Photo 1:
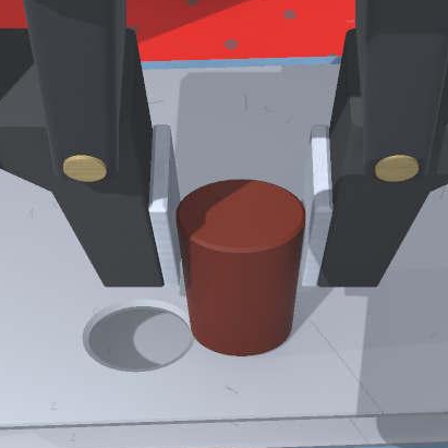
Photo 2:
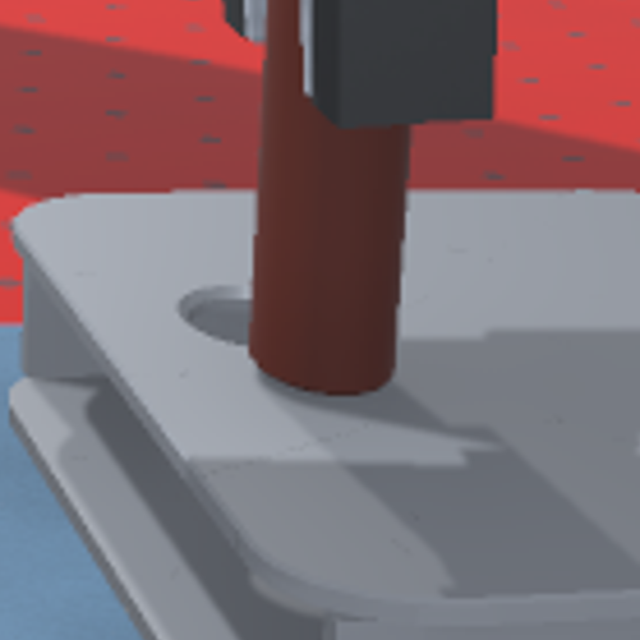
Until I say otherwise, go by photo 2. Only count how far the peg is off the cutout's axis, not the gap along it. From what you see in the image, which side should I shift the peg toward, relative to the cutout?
The left

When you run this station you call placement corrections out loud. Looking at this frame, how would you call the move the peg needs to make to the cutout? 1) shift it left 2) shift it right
1

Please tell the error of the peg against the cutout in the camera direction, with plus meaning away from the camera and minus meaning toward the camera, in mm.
-17.9 mm

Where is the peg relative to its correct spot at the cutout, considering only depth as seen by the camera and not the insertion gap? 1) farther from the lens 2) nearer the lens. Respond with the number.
2
